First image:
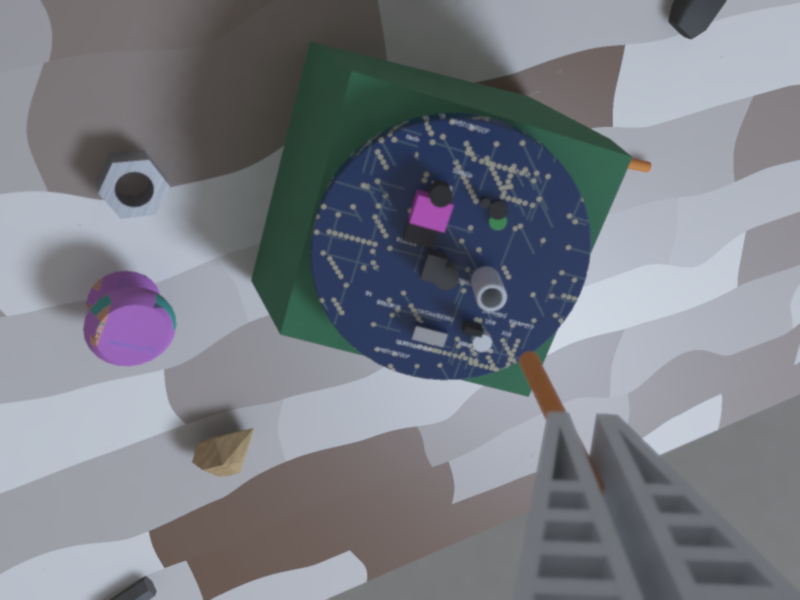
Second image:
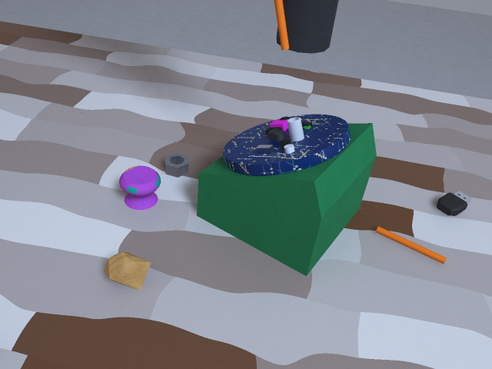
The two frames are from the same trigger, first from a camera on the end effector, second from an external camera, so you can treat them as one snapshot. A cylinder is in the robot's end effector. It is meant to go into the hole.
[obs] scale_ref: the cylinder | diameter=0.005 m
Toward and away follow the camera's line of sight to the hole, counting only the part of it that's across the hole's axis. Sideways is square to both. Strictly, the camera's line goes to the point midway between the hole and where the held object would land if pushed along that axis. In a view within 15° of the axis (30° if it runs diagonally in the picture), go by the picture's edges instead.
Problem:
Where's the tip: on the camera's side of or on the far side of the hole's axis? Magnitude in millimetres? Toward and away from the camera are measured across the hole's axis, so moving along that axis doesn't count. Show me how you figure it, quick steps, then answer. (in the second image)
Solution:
The second image: tip at (285, 49), hole at (293, 119)
The first image: tip at (528, 360), hole at (491, 298)
Let g be the gap along the axis, d the offset away from the second image's camera, and s the offset to the right in the second image
s ≈ 3.6 mm
In the second image it looks 44.2 mm out along the axis: 0.95 g + 0.3 d = 44.2
In the first image it looks 17.7 mm out along the axis: 0.44 g - 0.9 d + 0.06 s = 17.7
Solving: g = 45.6 mm, d = 2.9 mm
So: far side, 2.9 mm
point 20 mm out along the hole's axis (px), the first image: (501, 327)
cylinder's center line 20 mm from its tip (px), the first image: (549, 403)
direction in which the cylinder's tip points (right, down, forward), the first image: [-0.08, -0.42, 0.91]
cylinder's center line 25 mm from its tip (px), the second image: (279, 7)
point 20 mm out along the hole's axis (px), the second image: (287, 90)
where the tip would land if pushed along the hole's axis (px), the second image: (298, 117)
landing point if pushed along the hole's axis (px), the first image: (500, 287)
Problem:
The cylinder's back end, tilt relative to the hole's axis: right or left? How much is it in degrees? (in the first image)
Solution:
right, 3 deg
